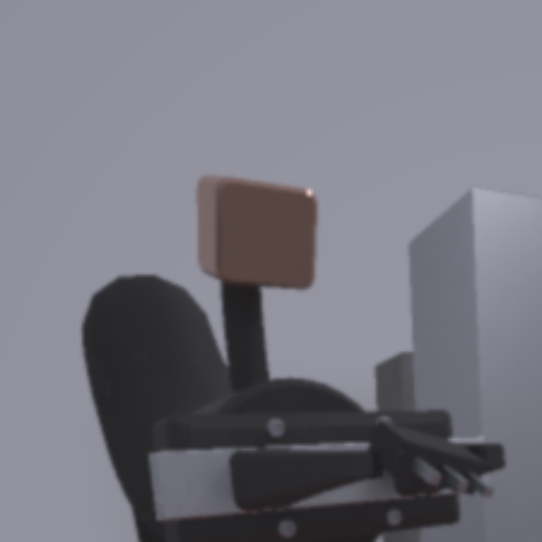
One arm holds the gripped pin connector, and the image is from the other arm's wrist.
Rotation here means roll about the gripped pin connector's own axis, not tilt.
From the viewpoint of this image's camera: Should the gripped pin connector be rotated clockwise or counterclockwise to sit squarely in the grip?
Counterclockwise

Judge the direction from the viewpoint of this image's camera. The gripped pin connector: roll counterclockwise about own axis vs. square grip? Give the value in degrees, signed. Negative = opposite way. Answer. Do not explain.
-17

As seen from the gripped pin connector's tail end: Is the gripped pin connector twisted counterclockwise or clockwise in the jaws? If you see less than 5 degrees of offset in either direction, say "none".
Counterclockwise
